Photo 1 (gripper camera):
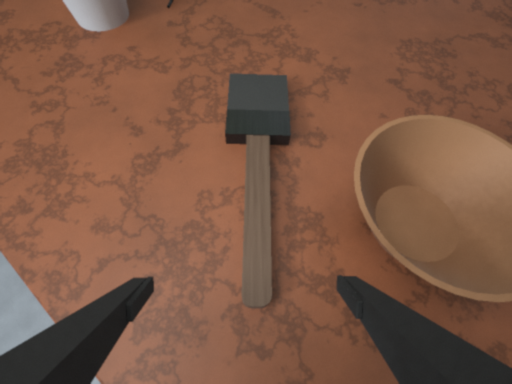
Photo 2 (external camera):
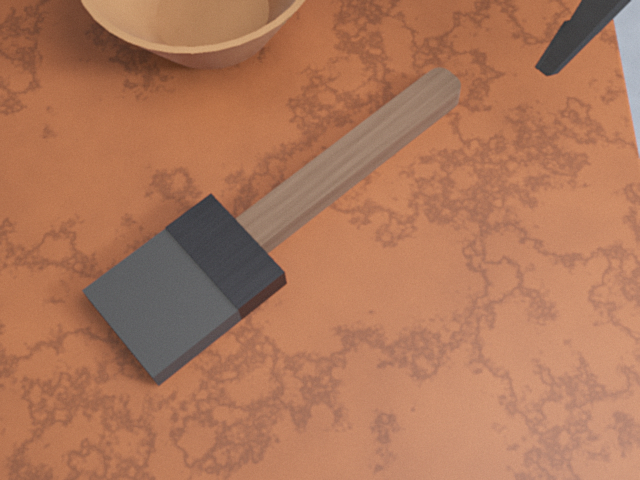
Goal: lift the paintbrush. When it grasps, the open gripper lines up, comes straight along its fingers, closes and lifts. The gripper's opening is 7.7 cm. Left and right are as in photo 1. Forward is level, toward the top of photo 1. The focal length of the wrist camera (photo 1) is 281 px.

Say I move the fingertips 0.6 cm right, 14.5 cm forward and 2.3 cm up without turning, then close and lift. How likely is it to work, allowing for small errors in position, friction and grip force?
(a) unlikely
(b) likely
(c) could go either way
a
